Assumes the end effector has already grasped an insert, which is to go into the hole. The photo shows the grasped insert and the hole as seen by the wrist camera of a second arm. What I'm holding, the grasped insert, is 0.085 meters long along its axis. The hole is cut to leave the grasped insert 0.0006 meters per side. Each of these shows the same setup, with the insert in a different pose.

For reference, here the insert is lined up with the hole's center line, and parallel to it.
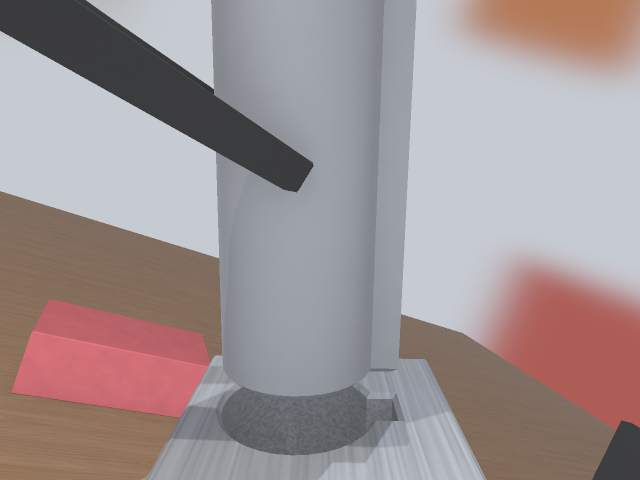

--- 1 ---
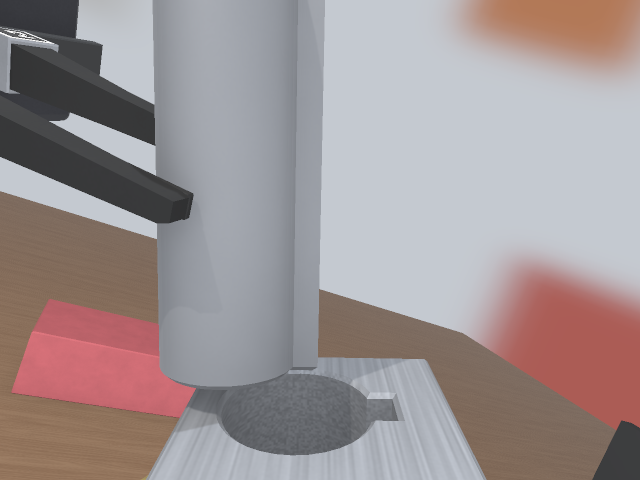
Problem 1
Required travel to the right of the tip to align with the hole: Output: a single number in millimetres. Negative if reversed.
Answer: +14.6
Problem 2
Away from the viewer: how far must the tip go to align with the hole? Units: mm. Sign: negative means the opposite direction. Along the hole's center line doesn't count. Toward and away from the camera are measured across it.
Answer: -11.3
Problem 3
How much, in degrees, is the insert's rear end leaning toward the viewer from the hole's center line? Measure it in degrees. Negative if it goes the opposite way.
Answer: -5

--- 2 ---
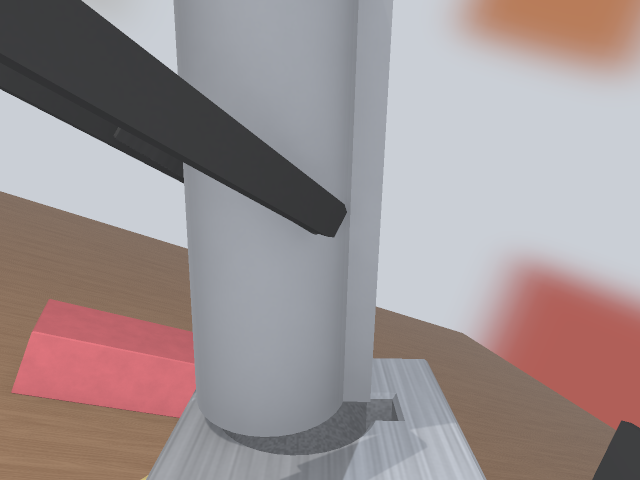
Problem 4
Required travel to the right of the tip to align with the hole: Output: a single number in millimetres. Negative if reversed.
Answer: +5.3
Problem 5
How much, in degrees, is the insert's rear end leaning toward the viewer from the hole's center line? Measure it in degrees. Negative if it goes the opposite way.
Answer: +4

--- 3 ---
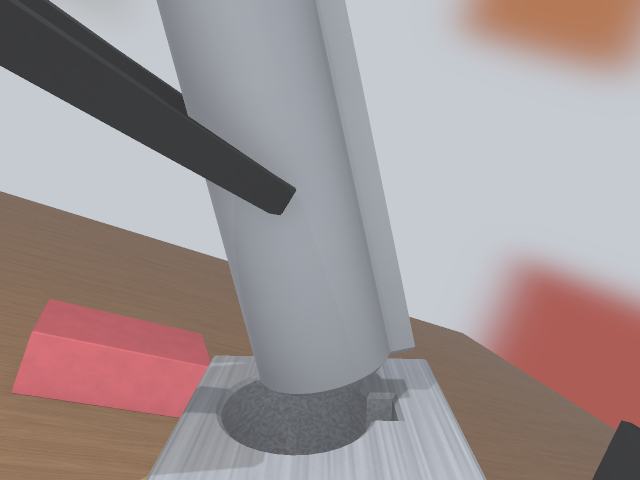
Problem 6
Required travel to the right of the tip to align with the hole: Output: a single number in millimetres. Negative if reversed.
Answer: -6.1
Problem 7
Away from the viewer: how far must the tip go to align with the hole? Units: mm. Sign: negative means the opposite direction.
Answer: -9.1
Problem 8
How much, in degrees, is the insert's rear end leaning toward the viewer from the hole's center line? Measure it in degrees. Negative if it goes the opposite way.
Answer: -1

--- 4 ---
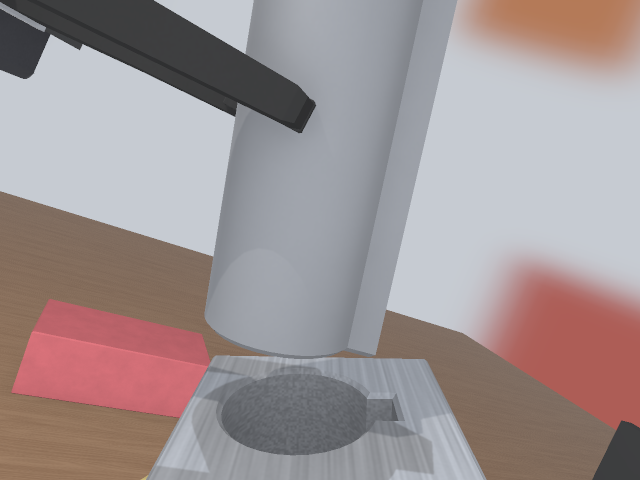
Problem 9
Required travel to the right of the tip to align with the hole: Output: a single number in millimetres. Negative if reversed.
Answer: +3.8
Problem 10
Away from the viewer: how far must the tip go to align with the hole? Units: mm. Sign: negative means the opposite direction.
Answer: -0.6
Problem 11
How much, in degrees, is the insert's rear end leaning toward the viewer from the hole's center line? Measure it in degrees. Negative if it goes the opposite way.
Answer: 0

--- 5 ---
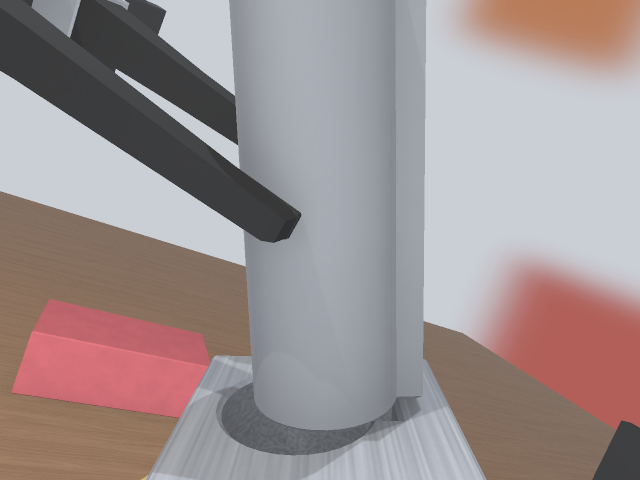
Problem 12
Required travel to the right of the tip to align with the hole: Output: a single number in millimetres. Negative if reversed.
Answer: -5.9
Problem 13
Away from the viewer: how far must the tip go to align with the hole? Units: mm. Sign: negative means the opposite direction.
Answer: -2.4
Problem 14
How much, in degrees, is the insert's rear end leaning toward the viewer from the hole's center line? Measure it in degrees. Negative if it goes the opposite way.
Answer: -1
